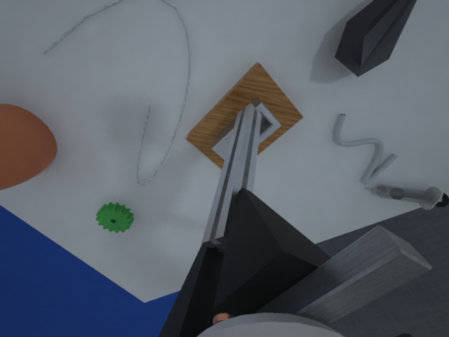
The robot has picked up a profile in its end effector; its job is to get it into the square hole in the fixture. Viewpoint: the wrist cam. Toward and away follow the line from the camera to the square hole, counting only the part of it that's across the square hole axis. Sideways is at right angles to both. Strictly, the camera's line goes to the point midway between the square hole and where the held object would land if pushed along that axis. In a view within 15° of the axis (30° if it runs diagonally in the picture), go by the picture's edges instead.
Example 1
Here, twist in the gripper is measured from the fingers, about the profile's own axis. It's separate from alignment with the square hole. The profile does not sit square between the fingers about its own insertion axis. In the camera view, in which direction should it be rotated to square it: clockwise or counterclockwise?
Counterclockwise

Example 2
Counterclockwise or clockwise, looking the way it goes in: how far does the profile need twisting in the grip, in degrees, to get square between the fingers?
counterclockwise, 13 degrees

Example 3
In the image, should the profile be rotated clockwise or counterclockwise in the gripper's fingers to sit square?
counterclockwise

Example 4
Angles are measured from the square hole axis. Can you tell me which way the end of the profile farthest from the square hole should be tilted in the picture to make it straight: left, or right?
Right

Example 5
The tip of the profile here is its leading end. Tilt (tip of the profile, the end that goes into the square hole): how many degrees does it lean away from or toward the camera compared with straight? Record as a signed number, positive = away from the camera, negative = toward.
-7°

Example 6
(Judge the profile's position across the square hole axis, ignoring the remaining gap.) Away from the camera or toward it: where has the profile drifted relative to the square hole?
Toward it

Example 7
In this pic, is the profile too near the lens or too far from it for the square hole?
Too near

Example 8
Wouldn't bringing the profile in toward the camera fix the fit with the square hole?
No

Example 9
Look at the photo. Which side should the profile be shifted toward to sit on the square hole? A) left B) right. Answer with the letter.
B
